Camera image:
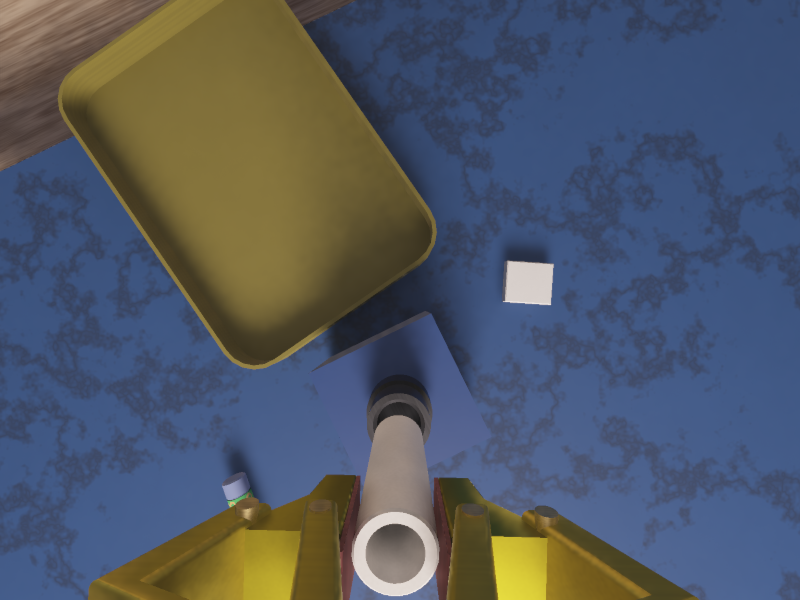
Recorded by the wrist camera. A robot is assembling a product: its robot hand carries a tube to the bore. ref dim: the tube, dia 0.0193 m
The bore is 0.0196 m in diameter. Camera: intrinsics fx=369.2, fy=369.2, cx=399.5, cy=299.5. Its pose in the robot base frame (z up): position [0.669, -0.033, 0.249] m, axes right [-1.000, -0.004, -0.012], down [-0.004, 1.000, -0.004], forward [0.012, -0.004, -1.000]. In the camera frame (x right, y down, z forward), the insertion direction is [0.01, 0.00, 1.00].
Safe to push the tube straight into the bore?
Yes. It's lined up and straight, so slide it straight in.

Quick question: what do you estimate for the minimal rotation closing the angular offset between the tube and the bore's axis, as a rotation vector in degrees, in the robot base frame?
[0, 0, 0]

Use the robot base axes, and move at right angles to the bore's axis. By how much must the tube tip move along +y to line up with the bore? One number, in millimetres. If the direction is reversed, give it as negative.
0.0

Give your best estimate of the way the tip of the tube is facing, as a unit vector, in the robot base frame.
[0.01, 0.00, -1.00]

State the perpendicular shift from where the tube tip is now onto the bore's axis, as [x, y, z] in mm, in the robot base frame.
[0.0, 0.0, 0.0]
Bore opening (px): (398, 425)
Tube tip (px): (398, 439)
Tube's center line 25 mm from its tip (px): (397, 468)
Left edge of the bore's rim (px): (376, 424)
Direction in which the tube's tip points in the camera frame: [0.00, 0.00, 1.00]
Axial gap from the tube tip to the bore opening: 16.8 mm
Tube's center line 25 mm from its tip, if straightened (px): (396, 468)
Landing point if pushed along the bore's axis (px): (398, 425)
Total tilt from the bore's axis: 0 deg
